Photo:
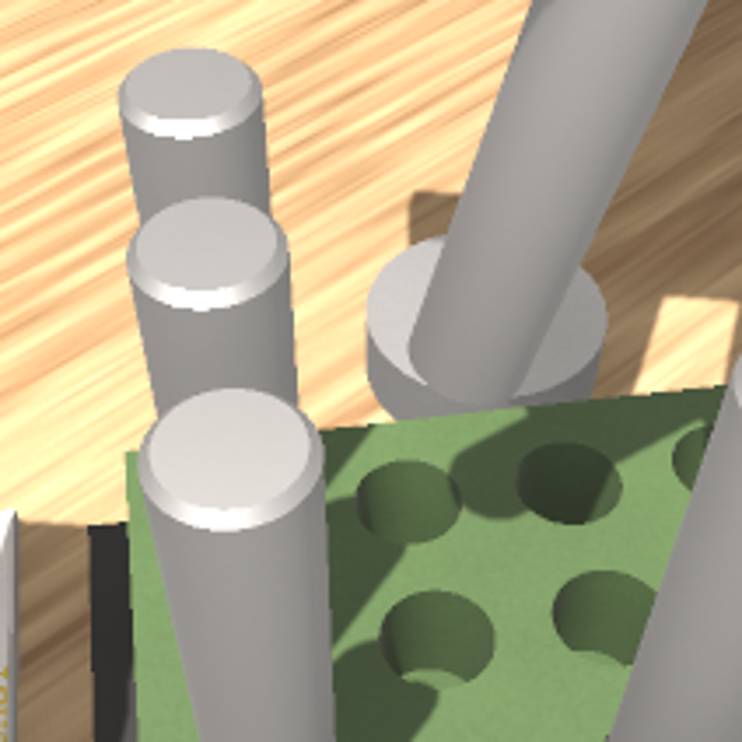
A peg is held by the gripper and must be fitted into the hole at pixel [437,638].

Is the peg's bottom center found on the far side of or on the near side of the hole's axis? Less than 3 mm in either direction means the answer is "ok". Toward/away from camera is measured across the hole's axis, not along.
Far side
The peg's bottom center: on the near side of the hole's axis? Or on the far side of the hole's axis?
Far side
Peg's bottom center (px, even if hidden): (464, 364)
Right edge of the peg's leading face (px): (513, 376)
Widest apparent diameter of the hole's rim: 117 px
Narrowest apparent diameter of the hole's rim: 98 px
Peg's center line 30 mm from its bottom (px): (578, 94)
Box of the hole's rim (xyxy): [378, 590, 495, 688]
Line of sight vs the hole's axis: 33 deg
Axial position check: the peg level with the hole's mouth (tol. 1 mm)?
No
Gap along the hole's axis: 27.7 mm
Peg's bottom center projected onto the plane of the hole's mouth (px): (448, 539)
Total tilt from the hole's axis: 13 deg
